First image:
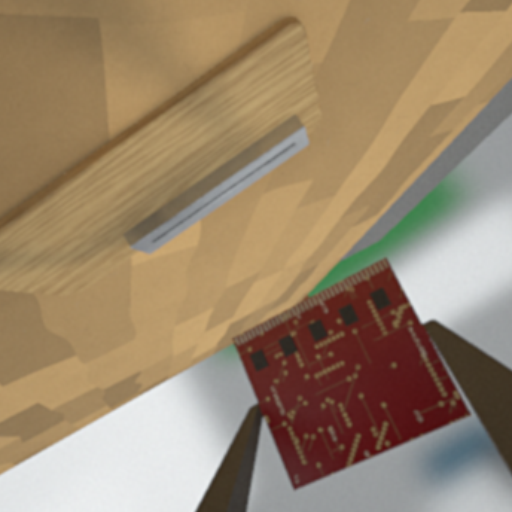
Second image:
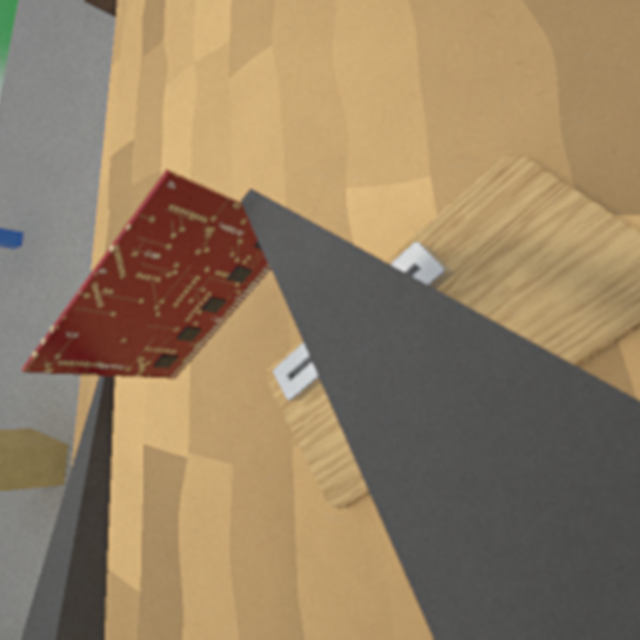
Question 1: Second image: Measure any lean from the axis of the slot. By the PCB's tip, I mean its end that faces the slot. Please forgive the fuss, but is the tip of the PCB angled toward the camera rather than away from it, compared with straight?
No
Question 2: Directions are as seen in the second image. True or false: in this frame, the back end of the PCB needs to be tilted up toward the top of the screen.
False
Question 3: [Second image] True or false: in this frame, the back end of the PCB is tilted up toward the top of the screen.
True
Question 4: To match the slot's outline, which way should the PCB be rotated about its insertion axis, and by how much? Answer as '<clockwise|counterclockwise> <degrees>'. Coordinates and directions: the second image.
clockwise 7
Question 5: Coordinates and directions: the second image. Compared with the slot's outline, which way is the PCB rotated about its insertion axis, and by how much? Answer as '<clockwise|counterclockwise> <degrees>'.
counterclockwise 7
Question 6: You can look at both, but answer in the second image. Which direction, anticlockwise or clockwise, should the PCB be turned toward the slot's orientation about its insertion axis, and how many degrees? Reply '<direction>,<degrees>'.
clockwise,7
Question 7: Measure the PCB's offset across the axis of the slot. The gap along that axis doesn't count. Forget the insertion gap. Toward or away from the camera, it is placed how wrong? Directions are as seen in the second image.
Too far away from the camera
